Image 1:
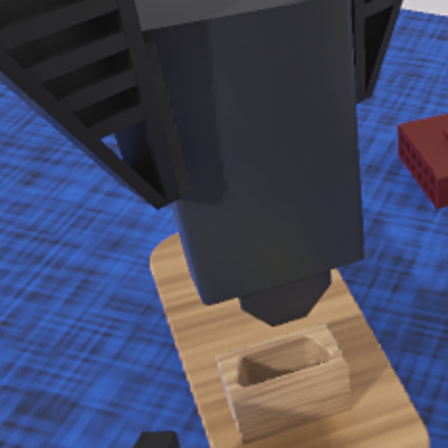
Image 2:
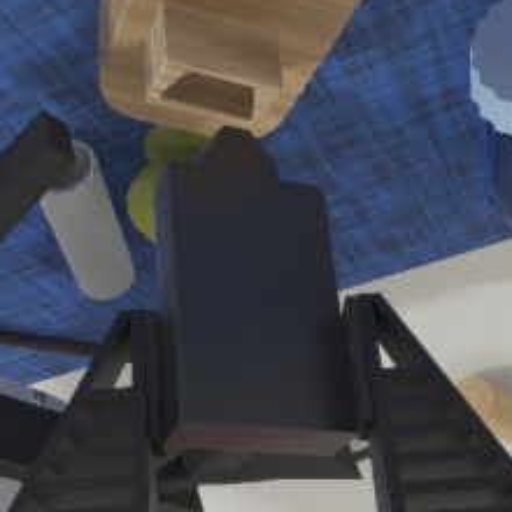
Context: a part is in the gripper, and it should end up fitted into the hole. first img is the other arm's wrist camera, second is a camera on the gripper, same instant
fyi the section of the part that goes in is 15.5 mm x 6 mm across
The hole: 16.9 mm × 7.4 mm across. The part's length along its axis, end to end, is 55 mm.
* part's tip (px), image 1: [287, 317]
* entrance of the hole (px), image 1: [281, 358]
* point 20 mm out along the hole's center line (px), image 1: [265, 273]
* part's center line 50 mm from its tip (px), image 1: [241, 34]
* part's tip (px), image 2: [234, 132]
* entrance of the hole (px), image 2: [214, 96]
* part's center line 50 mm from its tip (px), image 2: [259, 407]
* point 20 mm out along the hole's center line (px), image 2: [222, 193]
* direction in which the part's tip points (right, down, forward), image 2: [-0.09, -0.91, 0.40]
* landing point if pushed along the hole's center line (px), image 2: [231, 94]
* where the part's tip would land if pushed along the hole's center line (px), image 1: [292, 349]
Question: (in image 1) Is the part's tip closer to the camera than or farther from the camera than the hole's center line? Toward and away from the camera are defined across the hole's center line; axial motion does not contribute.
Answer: farther
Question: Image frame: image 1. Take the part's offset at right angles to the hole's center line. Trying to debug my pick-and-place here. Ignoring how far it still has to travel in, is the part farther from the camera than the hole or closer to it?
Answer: Farther
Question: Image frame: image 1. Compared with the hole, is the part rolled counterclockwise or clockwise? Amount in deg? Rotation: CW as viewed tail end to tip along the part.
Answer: counterclockwise, 2°
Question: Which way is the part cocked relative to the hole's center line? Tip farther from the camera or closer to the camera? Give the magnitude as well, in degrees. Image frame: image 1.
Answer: 0°
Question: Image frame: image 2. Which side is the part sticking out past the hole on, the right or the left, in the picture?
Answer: right
